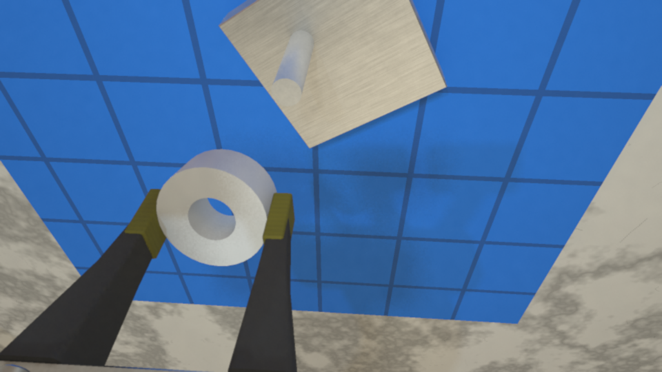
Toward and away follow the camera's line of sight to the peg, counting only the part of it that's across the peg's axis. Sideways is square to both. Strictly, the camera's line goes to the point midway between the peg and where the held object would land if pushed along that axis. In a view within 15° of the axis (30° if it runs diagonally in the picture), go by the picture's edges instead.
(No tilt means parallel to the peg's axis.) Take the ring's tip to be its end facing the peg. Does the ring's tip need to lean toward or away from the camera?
It needs to lean toward the camera.

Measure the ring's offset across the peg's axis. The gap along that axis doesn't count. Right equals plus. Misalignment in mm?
-6.4 mm

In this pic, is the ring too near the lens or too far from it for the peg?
Too far

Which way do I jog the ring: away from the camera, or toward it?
toward

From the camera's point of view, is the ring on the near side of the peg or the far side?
The far side.

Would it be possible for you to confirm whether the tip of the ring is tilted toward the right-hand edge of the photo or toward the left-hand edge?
It is tilted toward the right-hand edge.
